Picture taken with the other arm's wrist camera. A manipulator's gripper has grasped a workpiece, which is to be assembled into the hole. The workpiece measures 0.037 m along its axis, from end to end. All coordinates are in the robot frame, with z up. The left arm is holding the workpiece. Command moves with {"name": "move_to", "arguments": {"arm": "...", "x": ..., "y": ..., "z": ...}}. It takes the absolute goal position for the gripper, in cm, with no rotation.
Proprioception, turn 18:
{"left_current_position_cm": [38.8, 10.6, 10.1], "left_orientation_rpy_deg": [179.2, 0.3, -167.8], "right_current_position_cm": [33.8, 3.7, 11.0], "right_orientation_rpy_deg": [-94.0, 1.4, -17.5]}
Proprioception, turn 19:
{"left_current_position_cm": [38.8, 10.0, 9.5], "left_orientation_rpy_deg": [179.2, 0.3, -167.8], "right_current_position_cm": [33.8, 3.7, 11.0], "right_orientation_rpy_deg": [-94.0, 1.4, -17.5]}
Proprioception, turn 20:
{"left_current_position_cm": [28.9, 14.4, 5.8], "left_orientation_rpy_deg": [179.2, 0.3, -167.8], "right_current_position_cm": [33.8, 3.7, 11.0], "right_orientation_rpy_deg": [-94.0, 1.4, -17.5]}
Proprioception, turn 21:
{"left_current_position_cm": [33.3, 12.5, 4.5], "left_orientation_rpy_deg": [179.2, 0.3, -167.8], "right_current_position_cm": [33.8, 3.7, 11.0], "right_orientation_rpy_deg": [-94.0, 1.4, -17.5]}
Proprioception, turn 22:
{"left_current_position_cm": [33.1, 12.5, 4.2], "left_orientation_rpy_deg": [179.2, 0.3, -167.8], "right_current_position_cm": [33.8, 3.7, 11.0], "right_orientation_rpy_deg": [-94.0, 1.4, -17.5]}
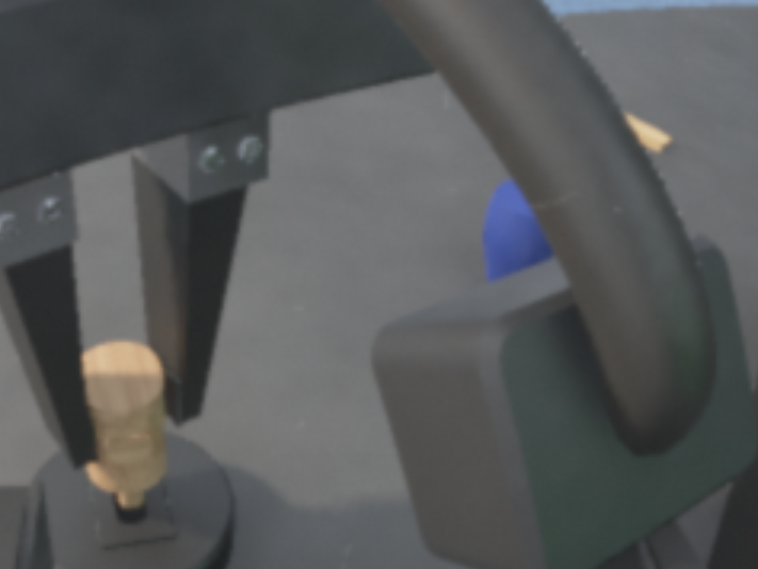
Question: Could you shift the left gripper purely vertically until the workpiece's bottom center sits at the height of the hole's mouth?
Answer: {"name": "move_to", "arguments": {"arm": "left", "x": 33.1, "y": 12.5, "z": 3.7}}
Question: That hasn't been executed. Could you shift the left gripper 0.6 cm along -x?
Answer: {"name": "move_to", "arguments": {"arm": "left", "x": 32.5, "y": 12.5, "z": 4.2}}
